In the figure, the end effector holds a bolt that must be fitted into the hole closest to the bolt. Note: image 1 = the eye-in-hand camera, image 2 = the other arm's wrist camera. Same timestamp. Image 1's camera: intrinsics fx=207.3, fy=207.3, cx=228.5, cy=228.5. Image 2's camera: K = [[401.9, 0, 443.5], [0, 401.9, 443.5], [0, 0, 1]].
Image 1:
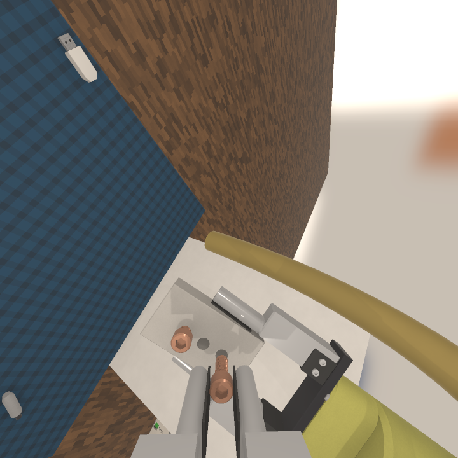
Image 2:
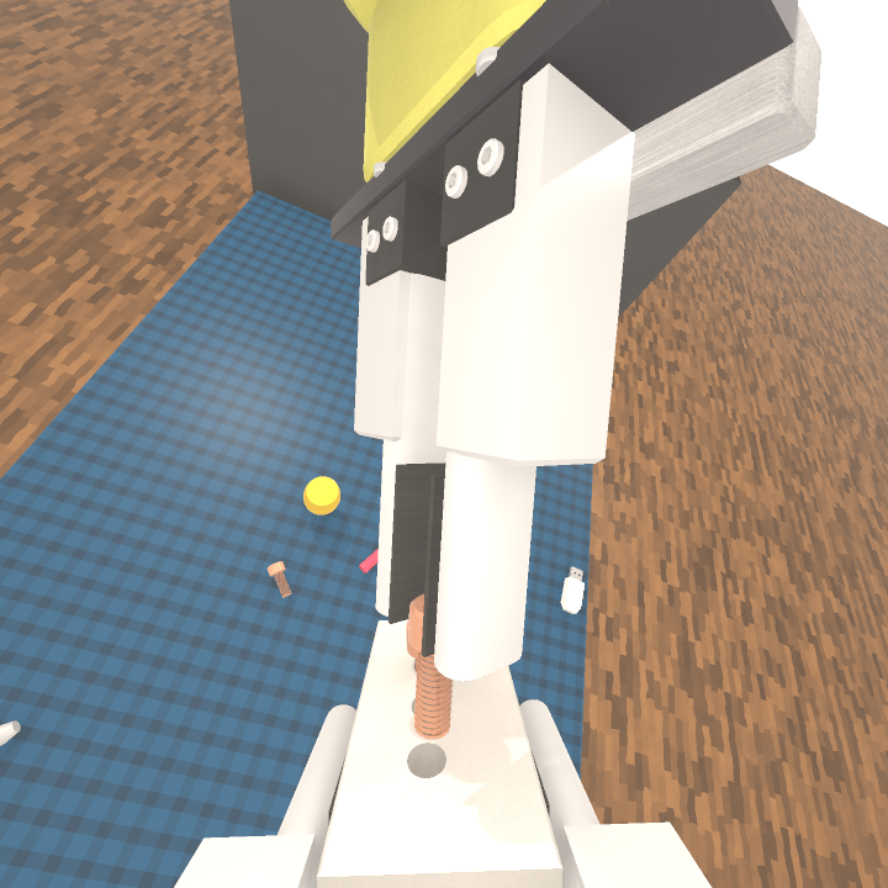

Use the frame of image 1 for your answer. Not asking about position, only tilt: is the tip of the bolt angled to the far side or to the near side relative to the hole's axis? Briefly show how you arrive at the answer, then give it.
Tip at [221, 360]
20 mm back along its center line: [221, 382]
If it were straight, that would be at [221, 385]
The difference has a component of 3.1 px to the near side
At about 1.78 px/mm, that's 3.1 / 1.78 = 1.7 mm
Its tail end leans asin(1.7 / 20) = 5° that way, so its tip points to the far side
Final answer: Far side

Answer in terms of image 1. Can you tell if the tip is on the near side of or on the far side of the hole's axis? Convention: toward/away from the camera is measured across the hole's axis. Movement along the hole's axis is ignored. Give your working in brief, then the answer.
Image 1: tip at [221, 360], hole at [221, 355]
Image 2: tip at [432, 725], hole at [426, 759]
Let g be the gap along the axis, d the offset away from image 1's camera, and s the offset to the right in image 1
s ≈ 0.1 mm
In image 1 it looks 2.9 mm out along the axis: 0.56 g + 0.83 d = 2.9
In image 2 it looks 5.7 mm out along the axis: 0.7 g - 0.38 d - 0.61 s = 5.7
Solving: g = 7.4 mm, d = -1.5 mm
Final answer: Near side
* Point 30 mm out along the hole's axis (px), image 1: [221, 392]
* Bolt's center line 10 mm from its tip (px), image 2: [434, 681]
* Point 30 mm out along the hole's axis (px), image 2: [424, 630]
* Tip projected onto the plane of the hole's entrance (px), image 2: [432, 756]
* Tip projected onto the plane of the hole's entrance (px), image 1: [221, 353]
